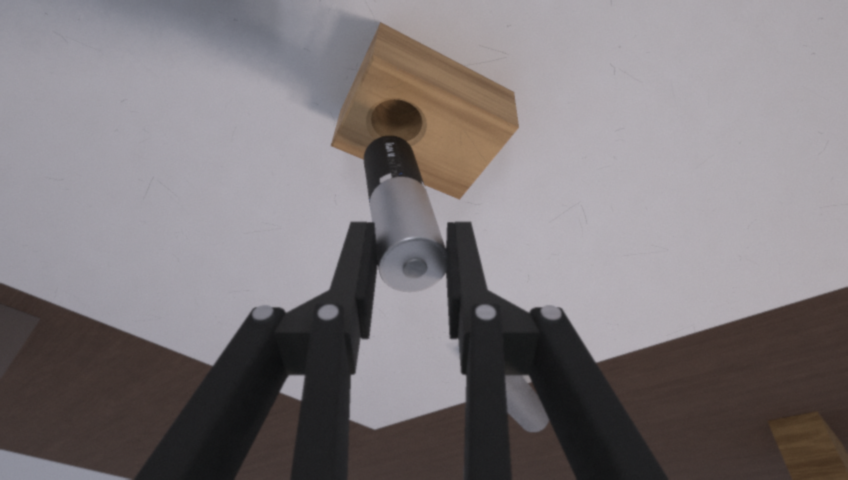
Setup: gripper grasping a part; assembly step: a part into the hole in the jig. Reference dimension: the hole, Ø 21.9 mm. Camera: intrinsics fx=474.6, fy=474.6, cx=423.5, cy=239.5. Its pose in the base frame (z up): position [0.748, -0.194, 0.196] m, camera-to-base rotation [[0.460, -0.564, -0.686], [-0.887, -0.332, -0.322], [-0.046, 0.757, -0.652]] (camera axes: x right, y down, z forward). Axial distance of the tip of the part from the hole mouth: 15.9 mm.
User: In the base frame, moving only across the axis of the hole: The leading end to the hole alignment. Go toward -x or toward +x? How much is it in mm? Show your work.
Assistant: Move to the right ≈ 1.1 mm, along [0.31, -0.95, 0.00]
Move further from the camera ≈ -5.8 mm, along [-0.95, -0.31, 0.00]
x: 1.1 × 0.31 + -5.8 × -0.95 = 5.9 mm
=> 5.9 mm +x
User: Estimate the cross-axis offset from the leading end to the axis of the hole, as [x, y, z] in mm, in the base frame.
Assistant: [5.8, 0.8, 0.0]
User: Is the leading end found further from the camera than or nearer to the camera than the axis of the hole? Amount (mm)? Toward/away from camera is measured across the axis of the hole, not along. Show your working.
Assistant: Leading end at (388, 158), hole at (396, 124)
Gap along the axis ≈ 15.9 mm
Pushed straight in, it lands at (392, 135)
Its miss has a component of 11.0 px further from the camera
Scale that way ≈ 1.92 px/mm
Offset = 11.0 / 1.92 = 5.7 mm
=> 5.7 mm further
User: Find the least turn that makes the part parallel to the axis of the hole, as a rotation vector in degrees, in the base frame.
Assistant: [-5, -17, 0]
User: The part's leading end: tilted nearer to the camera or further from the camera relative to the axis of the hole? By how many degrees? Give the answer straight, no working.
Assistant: 14° further
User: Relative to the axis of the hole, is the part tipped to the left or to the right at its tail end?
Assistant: right
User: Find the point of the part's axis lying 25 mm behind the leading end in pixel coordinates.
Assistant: (396, 189)
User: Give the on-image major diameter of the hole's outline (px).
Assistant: 52
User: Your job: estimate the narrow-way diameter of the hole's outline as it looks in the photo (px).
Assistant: 43
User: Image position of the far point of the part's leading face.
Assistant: (386, 181)
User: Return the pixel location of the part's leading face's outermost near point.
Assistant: (391, 134)
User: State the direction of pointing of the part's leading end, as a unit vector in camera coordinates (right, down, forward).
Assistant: [-0.17, -0.59, 0.79]
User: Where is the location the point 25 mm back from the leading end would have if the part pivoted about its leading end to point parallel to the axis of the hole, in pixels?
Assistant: (382, 201)
